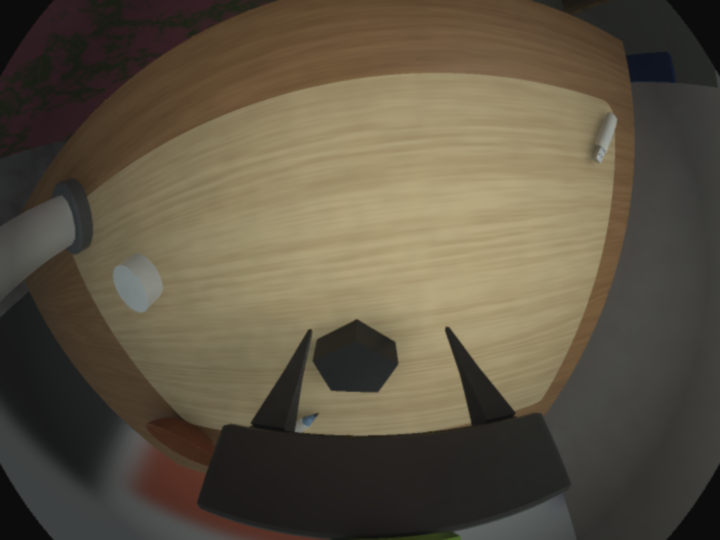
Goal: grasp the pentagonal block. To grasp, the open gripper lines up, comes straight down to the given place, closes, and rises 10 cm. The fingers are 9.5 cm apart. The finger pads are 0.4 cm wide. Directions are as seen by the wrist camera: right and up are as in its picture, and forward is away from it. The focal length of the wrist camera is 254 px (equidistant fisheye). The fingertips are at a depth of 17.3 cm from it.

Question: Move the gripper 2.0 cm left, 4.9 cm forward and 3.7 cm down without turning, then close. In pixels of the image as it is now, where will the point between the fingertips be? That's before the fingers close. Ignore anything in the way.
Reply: [352, 357]

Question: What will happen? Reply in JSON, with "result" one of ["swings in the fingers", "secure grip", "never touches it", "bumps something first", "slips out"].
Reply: {"result": "secure grip"}

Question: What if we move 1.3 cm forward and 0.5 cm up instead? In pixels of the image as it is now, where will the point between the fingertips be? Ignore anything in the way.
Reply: [378, 320]
